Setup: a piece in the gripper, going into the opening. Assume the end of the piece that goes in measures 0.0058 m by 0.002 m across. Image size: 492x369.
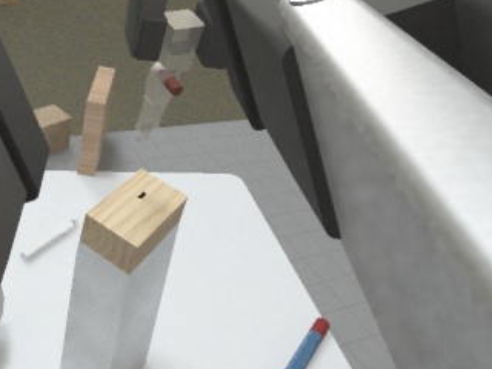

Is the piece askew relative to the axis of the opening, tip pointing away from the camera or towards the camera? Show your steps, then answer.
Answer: Tip at x=142, y=140
50 mm back along its center line: x=171, y=53
If it were straight, that would be at x=169, y=43
The difference has a component of 7.6 px towards the camera
At about 0.98 px/mm, that's 7.6 / 0.98 = 7.8 mm
Its tail end leans asin(7.8 / 50) = 9° that way, so its tip points away from the camera
Answer: away
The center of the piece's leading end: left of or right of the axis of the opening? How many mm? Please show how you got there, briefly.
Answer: Tip at x=142, y=140, opening at x=142, y=195
Gap along the axis ≈ 29.0 mm
Pushed straight in, it lands at x=129, y=189
Its miss has a component of 14.3 px left
Scale that way ≈ 2.09 px/mm
Offset = 14.3 / 2.09 = 6.8 mm
Answer: left, 6.8 mm
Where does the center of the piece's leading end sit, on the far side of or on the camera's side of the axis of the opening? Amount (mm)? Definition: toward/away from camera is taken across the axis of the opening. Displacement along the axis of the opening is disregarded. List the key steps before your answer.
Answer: Tip at x=142, y=140, opening at x=142, y=195
Gap along the axis ≈ 29.0 mm
Pushed straight in, it lands at x=129, y=189
Its miss has a component of 1.7 px away from the camera
Scale that way ≈ 1.33 px/mm
Offset = 1.7 / 1.33 = 1.3 mm
Answer: far side, 1.3 mm
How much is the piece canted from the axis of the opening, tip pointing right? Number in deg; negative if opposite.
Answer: -2
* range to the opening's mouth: 27.0 cm
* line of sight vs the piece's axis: 47°
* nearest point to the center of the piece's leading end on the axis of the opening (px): x=156, y=146
